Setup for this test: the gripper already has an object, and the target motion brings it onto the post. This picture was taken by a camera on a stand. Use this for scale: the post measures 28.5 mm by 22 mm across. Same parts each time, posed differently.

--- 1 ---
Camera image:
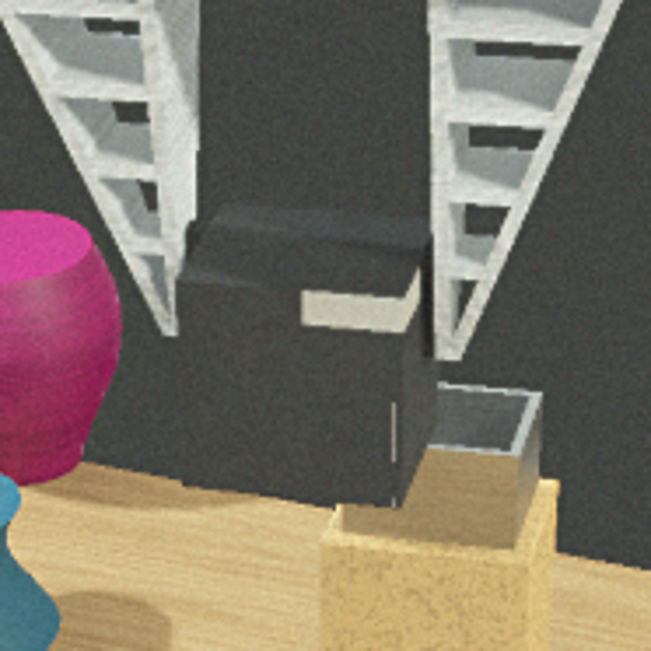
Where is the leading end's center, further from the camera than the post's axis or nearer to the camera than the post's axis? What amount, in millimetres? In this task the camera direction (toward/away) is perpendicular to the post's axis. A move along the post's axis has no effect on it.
nearer, 17.7 mm

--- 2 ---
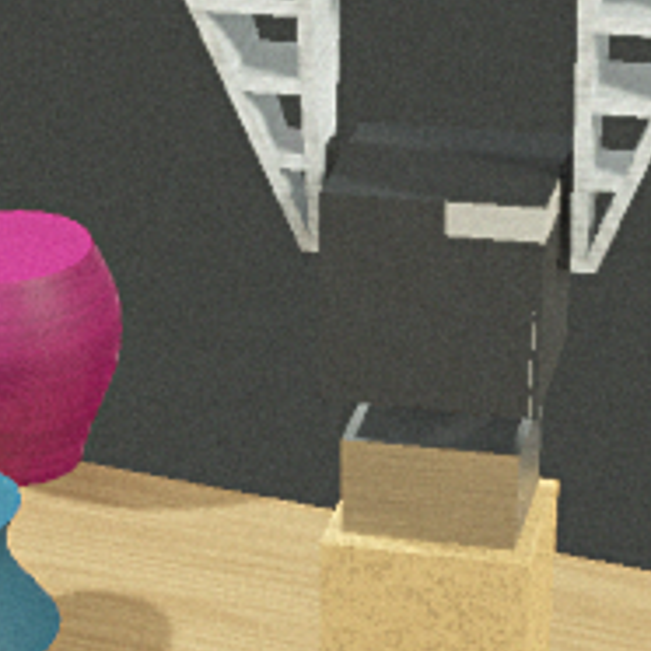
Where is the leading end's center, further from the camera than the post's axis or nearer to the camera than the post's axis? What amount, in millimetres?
0.0 mm

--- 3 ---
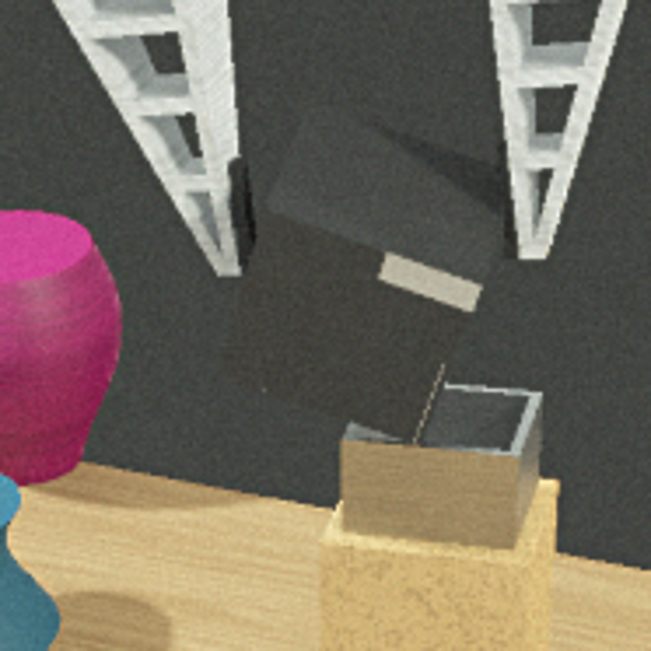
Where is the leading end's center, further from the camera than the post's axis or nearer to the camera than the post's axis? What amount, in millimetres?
further, 4.8 mm

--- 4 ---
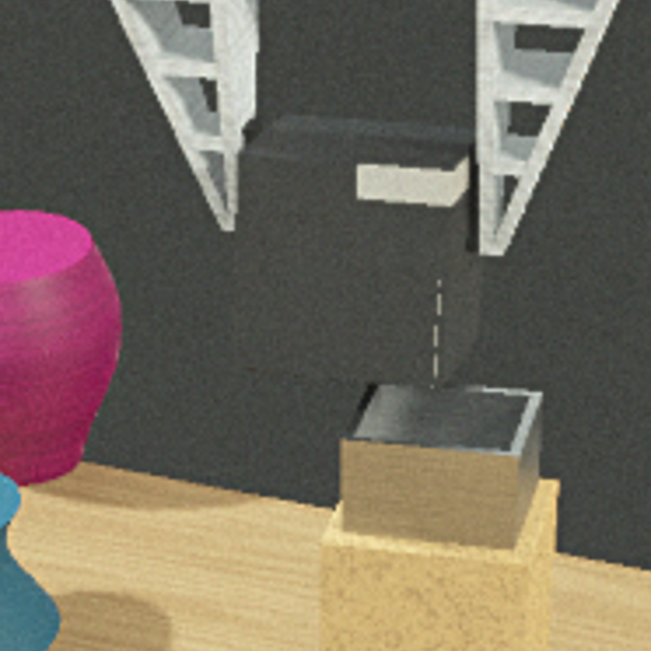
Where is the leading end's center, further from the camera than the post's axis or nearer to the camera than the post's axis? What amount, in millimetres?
further, 10.5 mm

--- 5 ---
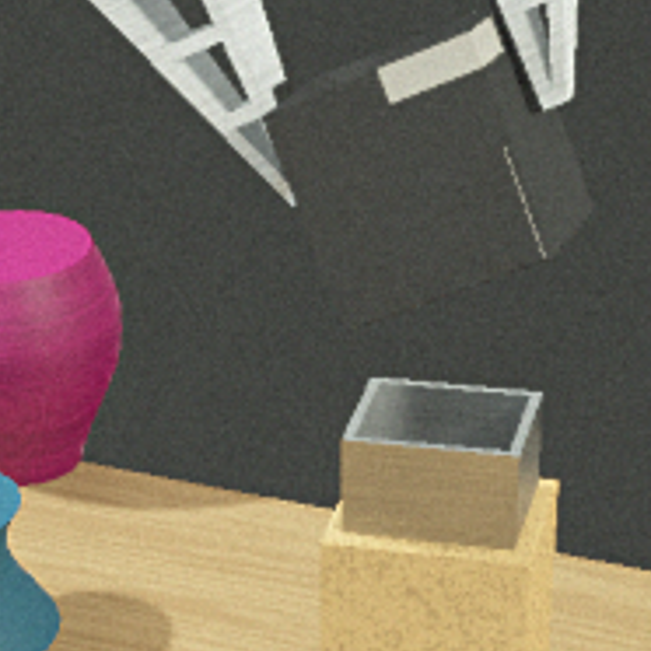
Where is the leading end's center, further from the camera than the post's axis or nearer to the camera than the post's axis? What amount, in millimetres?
nearer, 4.8 mm

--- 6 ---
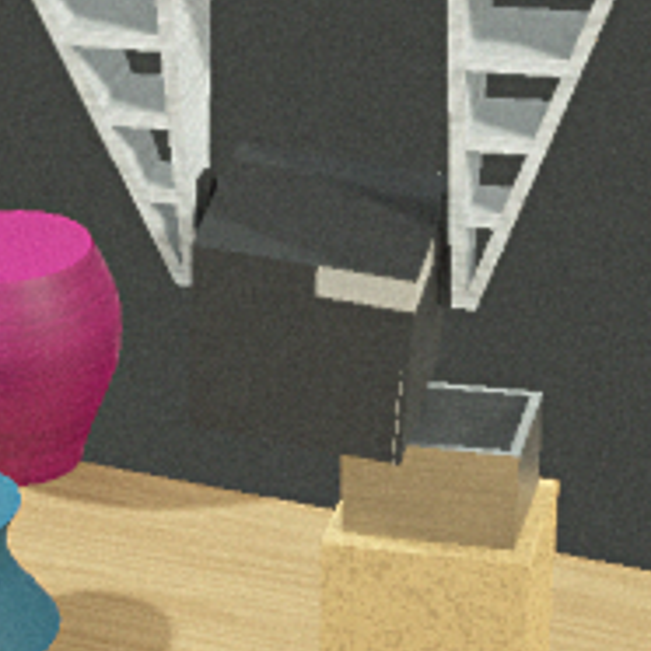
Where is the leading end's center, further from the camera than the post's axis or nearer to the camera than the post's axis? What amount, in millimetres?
nearer, 3.1 mm

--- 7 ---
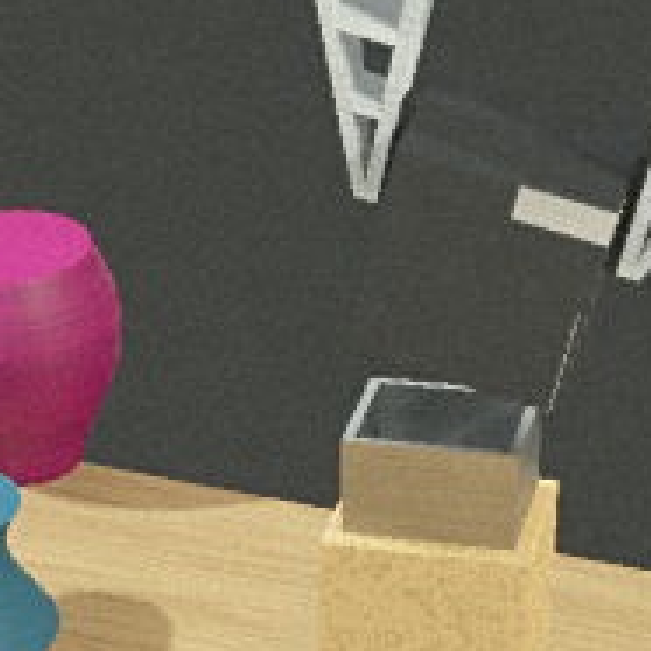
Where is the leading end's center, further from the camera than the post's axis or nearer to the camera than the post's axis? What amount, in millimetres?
further, 2.4 mm

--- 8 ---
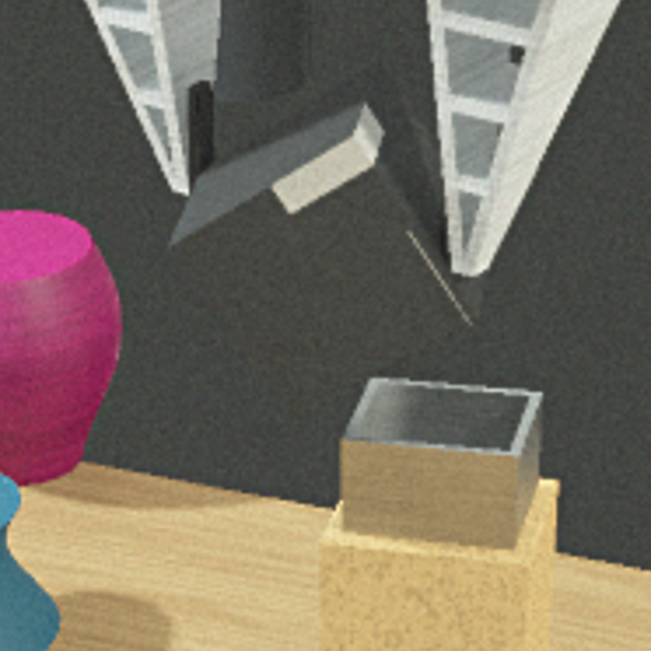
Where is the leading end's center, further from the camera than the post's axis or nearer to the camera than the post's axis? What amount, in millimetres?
further, 0.3 mm
